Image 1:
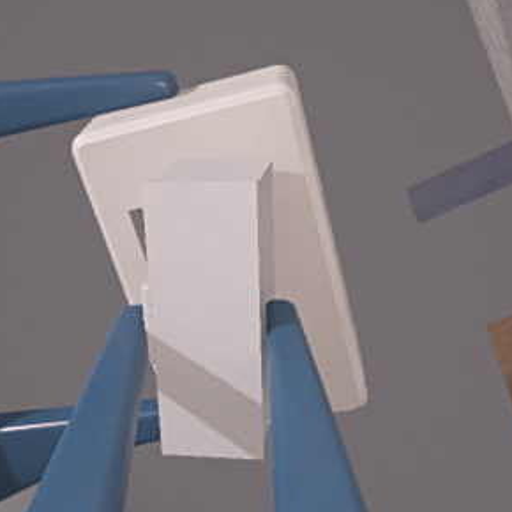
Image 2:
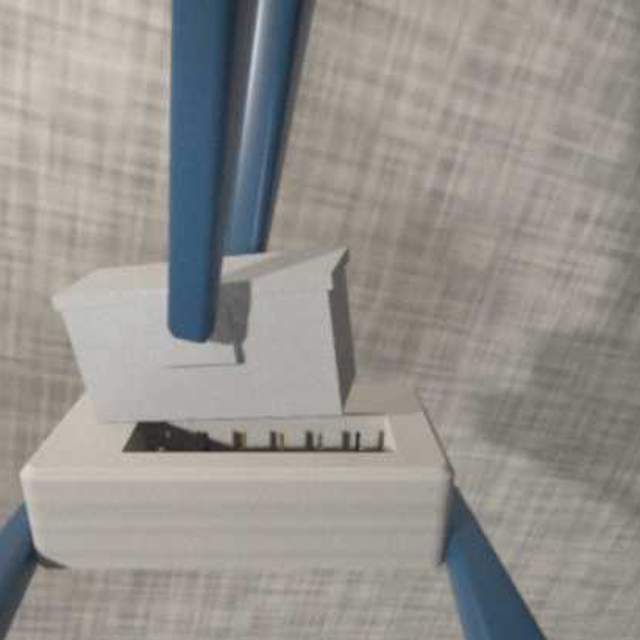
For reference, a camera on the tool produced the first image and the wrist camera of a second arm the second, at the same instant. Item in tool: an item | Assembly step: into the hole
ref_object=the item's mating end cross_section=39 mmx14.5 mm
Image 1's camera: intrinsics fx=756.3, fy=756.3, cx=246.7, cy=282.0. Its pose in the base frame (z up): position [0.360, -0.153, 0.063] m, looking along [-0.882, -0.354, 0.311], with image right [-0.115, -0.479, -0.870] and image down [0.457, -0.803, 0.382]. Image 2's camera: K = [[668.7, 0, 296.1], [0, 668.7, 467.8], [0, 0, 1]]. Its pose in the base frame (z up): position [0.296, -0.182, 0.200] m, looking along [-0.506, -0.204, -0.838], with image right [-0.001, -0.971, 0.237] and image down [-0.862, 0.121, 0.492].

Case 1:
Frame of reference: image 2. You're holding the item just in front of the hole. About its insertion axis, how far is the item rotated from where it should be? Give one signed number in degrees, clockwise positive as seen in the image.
+13°
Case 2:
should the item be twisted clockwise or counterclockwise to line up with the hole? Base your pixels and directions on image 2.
counterclockwise
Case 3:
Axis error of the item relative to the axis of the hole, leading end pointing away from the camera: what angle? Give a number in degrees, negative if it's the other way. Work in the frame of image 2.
3
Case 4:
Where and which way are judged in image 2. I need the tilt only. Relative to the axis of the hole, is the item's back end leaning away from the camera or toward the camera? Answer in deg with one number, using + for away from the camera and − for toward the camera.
-3
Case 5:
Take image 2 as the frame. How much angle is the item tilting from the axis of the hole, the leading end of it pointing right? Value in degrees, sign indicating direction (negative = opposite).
8
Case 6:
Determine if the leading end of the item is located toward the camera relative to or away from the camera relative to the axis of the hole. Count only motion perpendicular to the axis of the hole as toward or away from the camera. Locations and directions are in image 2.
away
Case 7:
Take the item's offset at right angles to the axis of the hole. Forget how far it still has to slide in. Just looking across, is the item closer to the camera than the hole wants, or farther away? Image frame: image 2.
farther away
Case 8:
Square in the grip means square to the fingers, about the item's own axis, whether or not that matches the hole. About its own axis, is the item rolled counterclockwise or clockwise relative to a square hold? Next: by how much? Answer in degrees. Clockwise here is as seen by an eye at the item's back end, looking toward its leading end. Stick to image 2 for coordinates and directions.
clockwise, 1 degree
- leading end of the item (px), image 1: [230, 279]
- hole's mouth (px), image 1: [207, 307]
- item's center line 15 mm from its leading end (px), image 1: [213, 313]
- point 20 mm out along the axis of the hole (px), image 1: [194, 372]
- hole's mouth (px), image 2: [261, 431]
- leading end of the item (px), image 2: [228, 399]
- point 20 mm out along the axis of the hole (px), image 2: [258, 300]
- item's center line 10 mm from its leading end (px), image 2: [215, 339]
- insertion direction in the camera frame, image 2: [0.00, 0.89, 0.45]
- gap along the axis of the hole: 3.0 mm
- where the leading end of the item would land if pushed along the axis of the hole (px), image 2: [229, 417]
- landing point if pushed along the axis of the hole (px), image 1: [231, 271]
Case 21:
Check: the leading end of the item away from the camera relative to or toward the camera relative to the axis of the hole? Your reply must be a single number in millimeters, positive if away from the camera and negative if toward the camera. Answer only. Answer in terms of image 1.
-7.4
